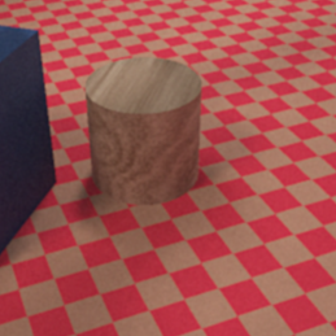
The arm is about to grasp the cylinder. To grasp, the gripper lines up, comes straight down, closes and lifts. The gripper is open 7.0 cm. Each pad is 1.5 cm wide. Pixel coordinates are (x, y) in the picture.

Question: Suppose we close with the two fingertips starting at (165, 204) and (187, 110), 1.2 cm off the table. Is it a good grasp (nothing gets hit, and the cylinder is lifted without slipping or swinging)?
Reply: Yes
